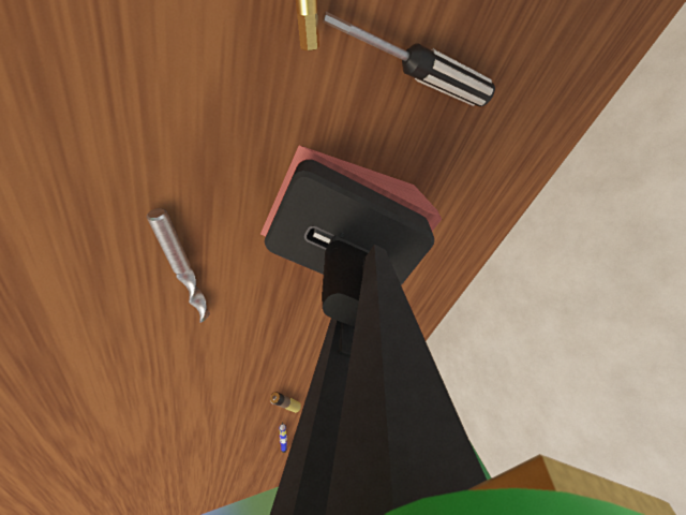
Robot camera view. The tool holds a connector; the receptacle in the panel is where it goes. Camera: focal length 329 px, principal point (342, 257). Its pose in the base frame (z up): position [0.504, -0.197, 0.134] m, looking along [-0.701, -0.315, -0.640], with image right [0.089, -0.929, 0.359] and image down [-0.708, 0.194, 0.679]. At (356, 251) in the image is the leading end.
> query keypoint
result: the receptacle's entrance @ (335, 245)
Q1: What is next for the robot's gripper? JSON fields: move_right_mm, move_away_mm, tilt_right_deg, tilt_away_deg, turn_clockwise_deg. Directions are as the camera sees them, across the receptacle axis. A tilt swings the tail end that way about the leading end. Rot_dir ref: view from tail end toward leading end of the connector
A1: {"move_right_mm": -10.0, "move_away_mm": -2.6, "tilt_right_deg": -2, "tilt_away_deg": 4, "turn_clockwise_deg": 0}
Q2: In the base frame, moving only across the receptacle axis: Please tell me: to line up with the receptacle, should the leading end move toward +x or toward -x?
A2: +x
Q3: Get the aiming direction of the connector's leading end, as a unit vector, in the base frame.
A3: [-0.24, -0.36, -0.90]
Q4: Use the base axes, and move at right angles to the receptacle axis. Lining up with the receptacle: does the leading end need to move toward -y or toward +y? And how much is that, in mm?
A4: +y, 9 mm
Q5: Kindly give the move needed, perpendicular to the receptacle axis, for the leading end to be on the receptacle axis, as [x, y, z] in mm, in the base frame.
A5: [1.9, 9.2, -4.4]
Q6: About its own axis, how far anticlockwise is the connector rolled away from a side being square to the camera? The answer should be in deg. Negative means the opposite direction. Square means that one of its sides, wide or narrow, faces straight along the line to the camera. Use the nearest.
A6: -33
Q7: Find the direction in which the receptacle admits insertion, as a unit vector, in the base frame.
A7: [-0.18, -0.39, -0.90]
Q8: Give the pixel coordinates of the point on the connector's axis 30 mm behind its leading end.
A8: (360, 289)
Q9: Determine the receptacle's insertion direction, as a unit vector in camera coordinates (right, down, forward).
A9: [0.03, -0.56, 0.83]
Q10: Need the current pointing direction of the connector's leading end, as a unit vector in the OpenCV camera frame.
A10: [-0.01, -0.51, 0.86]
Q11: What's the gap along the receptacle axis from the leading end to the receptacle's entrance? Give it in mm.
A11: 1 mm
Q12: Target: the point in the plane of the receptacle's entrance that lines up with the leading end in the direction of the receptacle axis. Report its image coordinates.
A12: (356, 250)
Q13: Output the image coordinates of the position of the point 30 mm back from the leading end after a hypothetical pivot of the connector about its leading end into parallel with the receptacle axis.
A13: (357, 293)
